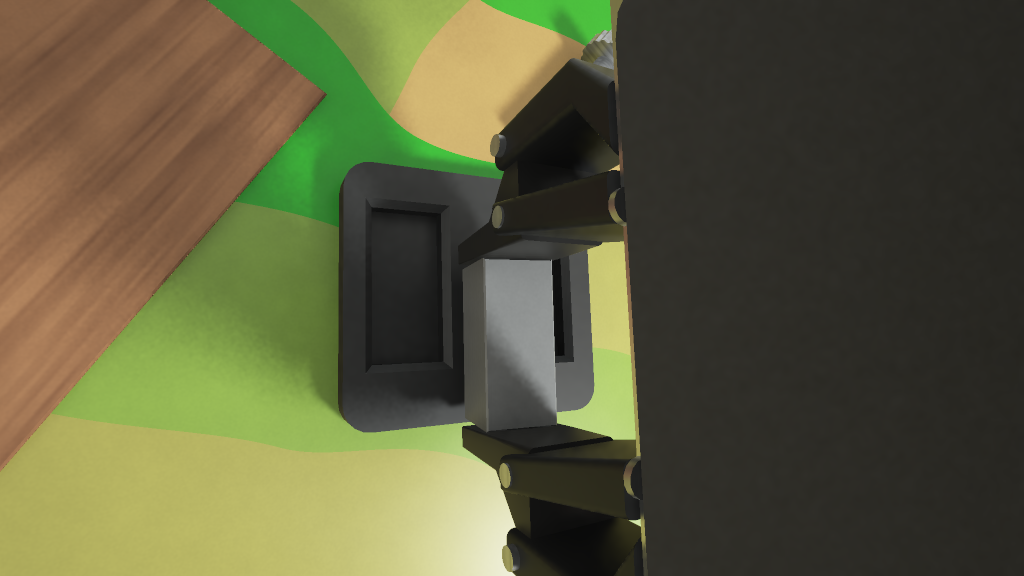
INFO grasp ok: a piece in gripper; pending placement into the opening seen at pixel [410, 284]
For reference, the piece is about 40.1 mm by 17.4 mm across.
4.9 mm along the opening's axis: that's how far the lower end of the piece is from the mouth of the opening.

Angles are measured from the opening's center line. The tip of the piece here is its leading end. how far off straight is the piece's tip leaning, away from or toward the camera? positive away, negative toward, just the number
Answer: +8°

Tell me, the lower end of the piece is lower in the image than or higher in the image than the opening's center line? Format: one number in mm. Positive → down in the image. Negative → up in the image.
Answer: 19.7

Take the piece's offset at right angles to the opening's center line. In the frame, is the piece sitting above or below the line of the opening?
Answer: Below

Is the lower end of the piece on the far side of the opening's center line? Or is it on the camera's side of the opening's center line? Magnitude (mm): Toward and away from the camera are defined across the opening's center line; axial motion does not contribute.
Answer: Far side, 19.1 mm

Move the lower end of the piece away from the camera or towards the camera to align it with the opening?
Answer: Towards
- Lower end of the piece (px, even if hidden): (494, 341)
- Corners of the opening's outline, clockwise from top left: (373, 205), (443, 211), (445, 361), (373, 365)
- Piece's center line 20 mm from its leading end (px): (517, 342)
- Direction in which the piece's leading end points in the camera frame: [-0.32, 0.09, 0.94]
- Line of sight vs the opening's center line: 17°
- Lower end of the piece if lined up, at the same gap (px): (415, 282)
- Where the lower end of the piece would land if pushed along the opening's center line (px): (486, 341)
